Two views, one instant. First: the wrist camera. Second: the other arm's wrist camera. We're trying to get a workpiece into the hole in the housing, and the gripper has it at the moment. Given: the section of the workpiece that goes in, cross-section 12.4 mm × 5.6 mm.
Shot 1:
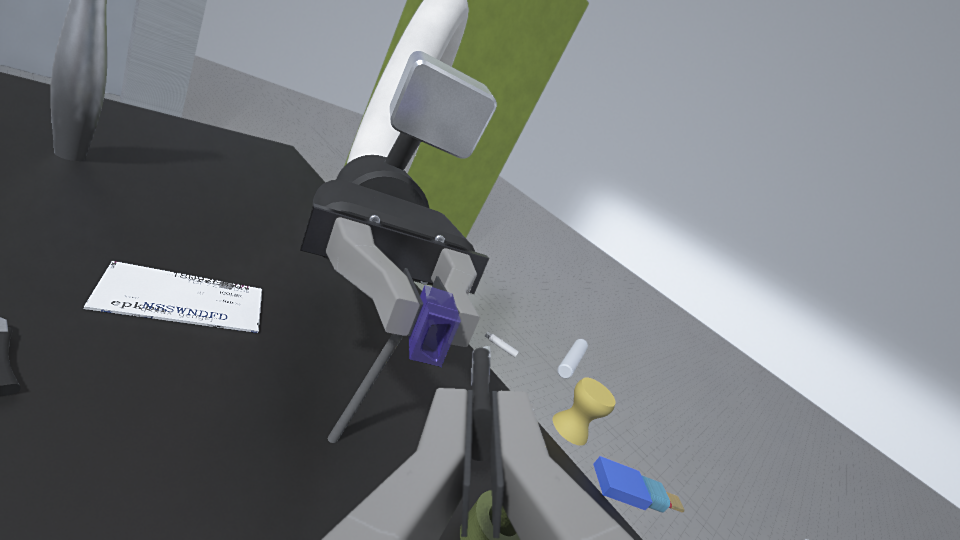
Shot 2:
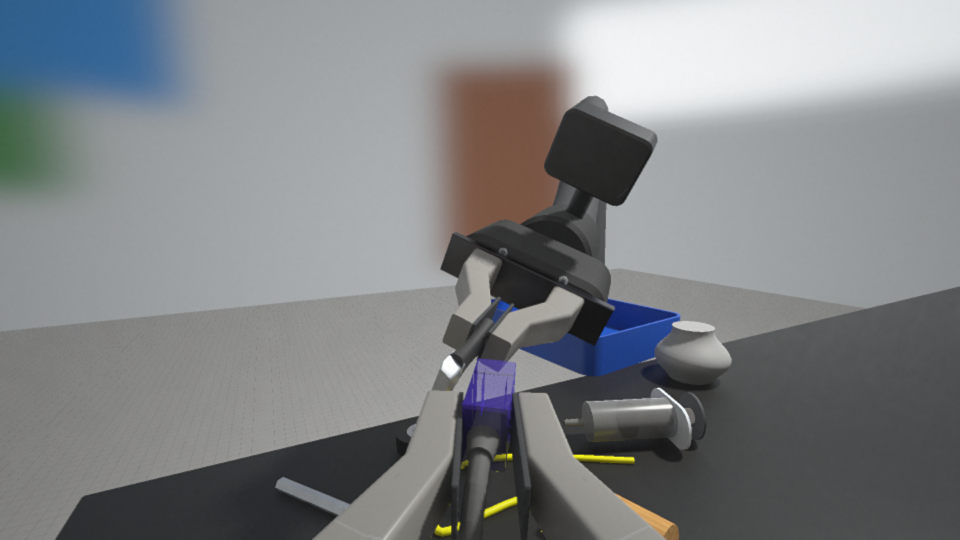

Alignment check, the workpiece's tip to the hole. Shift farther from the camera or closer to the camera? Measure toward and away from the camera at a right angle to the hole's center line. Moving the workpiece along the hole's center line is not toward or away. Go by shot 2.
closer
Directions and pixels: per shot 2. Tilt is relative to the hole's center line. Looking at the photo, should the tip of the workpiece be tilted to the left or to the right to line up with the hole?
To the right.
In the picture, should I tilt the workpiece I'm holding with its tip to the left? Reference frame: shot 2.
No
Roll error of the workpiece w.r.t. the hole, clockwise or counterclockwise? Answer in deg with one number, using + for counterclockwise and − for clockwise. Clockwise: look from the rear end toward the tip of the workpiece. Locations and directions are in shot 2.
19.1
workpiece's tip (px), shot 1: (480, 359)
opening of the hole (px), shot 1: (435, 341)
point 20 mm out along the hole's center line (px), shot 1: (440, 376)
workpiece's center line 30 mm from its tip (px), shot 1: (481, 414)
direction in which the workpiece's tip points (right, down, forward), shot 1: [-0.01, -0.29, 0.96]
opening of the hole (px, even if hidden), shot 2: (495, 386)
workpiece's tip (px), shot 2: (441, 384)
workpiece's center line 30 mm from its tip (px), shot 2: (475, 344)
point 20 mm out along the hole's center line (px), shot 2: (503, 355)
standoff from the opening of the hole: 1 mm
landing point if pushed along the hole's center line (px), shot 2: (440, 385)
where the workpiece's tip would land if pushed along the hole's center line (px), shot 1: (480, 357)
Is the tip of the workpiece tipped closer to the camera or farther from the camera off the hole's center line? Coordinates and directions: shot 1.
farther
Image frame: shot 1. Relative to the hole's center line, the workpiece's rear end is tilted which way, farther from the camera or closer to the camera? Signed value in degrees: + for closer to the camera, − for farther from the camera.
5.1
